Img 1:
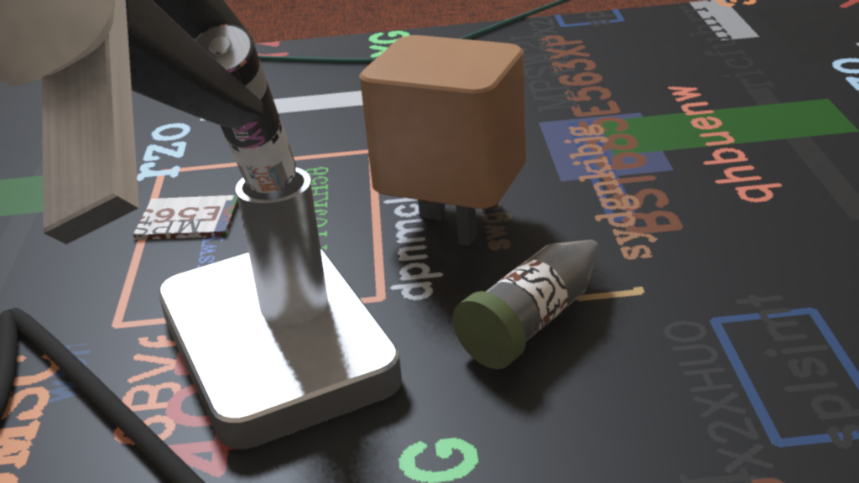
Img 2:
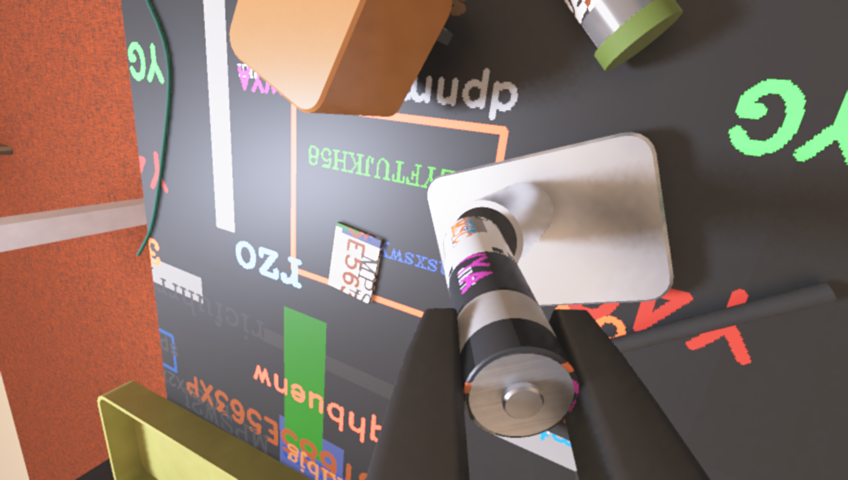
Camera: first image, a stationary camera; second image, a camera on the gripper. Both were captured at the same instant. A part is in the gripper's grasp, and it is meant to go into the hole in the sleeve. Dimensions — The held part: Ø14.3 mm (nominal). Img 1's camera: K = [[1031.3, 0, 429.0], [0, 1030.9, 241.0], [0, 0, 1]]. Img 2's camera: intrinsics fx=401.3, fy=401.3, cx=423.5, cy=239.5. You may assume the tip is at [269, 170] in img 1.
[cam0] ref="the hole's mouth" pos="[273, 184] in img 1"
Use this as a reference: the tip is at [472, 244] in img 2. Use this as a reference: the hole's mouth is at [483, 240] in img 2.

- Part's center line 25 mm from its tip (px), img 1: [247, 114]
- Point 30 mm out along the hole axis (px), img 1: [254, 79]
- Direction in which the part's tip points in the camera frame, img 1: [0.08, 0.48, 0.87]
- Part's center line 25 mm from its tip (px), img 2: [489, 296]
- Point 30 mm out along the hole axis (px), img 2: [428, 279]
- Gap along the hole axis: 3.2 mm
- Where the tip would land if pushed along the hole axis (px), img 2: [477, 240]
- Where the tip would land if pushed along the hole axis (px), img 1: [271, 181]
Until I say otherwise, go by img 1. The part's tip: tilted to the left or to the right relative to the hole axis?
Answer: Right
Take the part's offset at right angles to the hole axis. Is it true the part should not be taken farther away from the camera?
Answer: Yes
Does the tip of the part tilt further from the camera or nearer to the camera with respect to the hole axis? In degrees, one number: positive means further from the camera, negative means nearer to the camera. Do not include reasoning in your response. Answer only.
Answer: 27
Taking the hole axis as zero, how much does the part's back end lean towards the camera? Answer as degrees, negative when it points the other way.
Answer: 27
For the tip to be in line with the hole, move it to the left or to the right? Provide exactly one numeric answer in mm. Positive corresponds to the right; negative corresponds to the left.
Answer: 0.3
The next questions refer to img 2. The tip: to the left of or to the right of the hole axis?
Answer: Left
